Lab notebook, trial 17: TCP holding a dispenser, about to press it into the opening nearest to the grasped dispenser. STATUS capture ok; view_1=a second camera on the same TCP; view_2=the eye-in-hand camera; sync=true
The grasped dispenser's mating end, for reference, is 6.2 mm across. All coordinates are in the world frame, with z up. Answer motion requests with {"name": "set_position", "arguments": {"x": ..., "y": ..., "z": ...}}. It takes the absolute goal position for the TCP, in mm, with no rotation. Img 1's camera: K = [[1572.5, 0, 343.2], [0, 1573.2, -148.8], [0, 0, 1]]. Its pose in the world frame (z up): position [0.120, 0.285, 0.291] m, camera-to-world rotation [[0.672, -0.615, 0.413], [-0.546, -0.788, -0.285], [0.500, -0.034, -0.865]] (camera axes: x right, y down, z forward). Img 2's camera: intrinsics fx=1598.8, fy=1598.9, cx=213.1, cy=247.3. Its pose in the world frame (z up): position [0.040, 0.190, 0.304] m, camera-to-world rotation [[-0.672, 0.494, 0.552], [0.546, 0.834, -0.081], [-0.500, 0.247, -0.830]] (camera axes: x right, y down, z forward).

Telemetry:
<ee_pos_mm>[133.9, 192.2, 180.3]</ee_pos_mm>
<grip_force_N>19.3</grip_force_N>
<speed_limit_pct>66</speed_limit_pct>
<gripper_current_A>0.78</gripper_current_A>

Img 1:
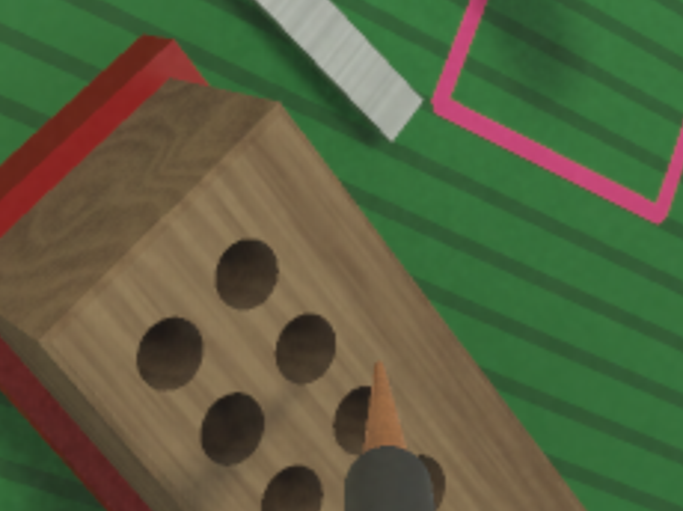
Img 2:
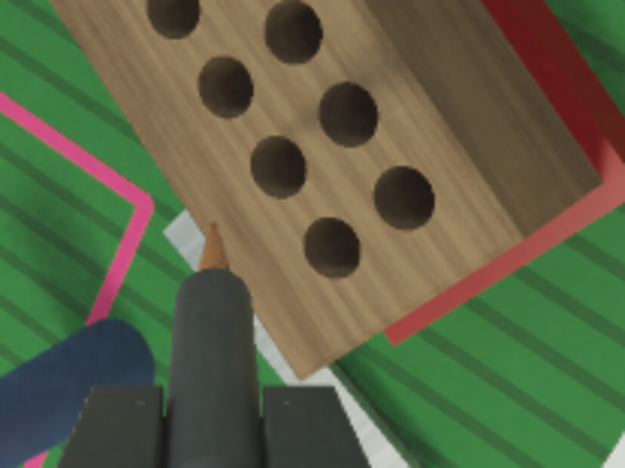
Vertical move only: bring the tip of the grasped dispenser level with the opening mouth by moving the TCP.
{"name": "set_position", "arguments": {"x": 133.9, "y": 192.2, "z": 156.6}}
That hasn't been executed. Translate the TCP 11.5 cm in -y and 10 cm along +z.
{"name": "set_position", "arguments": {"x": 133.9, "y": 77.2, "z": 280.3}}
